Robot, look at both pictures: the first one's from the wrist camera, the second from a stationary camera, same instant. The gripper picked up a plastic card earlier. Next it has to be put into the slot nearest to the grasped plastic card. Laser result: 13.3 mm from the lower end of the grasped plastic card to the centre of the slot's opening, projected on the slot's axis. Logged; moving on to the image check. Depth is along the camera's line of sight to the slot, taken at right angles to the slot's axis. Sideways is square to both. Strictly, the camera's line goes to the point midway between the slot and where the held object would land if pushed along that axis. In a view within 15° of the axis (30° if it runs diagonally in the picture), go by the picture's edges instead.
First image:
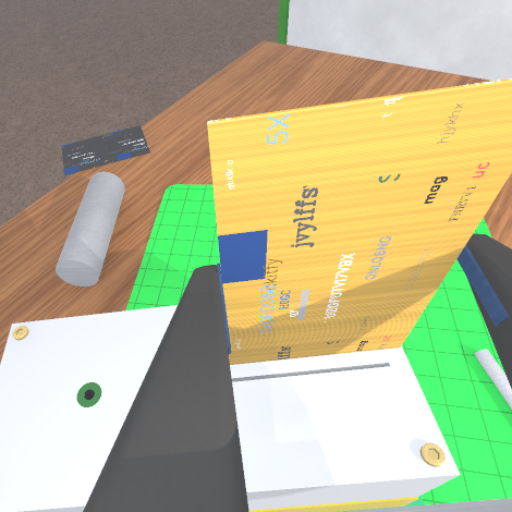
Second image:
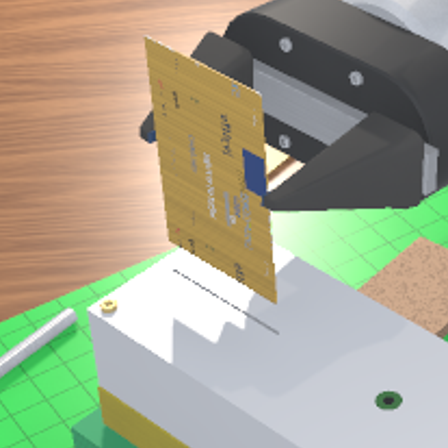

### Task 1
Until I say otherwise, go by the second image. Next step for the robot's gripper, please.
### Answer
It's lined up and straight, so push it straight in.
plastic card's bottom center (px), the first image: (313, 355)
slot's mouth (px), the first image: (309, 372)
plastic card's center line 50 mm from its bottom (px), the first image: (341, 253)
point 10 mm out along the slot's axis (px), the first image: (312, 359)
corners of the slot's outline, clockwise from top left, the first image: (233, 378), (385, 362), (387, 366), (234, 381)
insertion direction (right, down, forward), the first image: [0.12, 0.64, 0.76]
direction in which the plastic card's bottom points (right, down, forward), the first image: [0.12, 0.64, 0.76]
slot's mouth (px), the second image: (224, 300)
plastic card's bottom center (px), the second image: (221, 271)
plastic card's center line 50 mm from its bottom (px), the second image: (210, 155)
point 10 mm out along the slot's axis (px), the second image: (222, 278)
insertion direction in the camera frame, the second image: [0.00, 0.82, 0.57]
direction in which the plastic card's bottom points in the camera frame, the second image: [0.00, 0.82, 0.57]
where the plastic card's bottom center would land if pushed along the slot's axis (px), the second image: (224, 300)
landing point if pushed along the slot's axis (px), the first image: (308, 372)
